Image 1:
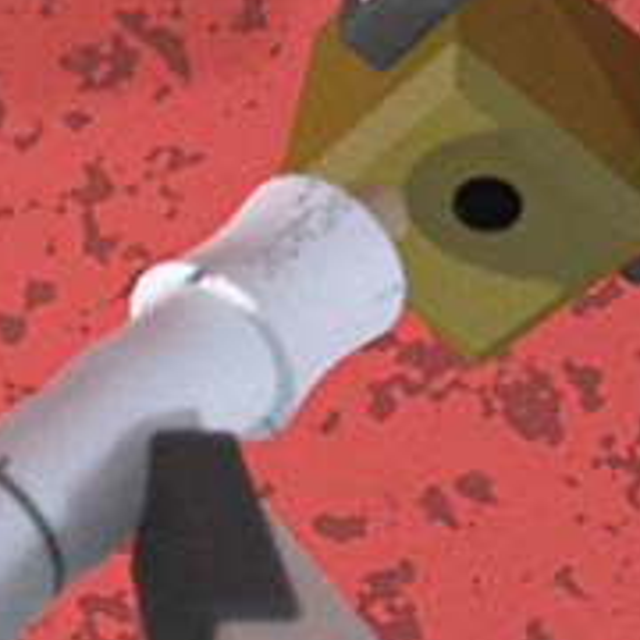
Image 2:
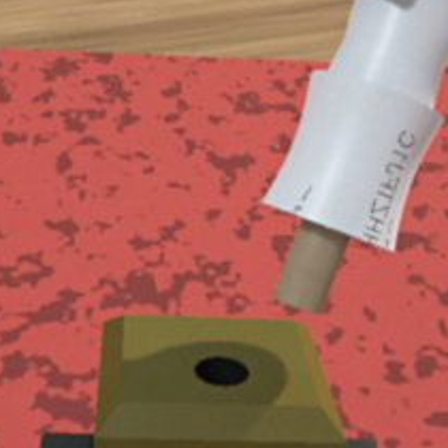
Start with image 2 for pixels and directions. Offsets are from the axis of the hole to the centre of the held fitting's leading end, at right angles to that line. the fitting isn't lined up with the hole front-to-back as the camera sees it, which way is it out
back, away from the camera
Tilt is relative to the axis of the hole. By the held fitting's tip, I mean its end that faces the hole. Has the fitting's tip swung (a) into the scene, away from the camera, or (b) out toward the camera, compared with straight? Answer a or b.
b
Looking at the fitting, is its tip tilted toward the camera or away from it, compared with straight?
toward
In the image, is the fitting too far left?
No
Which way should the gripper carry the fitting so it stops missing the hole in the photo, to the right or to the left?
It should carry it to the left.
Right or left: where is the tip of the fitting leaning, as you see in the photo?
left
